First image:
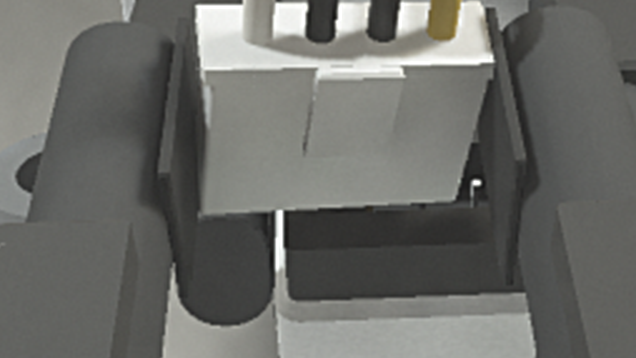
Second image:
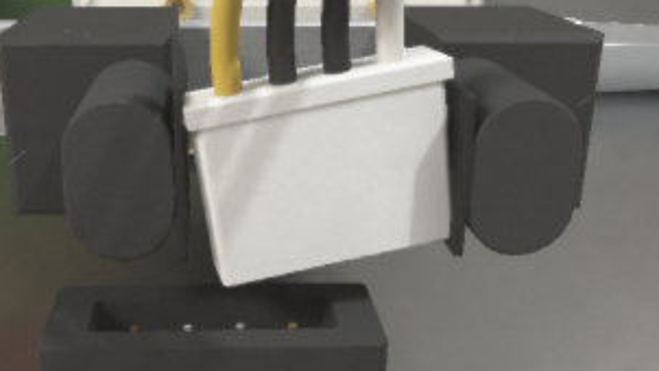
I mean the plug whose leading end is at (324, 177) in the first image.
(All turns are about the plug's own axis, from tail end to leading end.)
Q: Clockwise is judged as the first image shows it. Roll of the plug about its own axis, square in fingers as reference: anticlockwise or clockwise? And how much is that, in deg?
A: Anticlockwise, 9 deg

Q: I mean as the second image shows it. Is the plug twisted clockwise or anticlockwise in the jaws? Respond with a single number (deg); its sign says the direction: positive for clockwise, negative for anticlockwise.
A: -9

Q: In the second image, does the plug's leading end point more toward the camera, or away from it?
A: Away
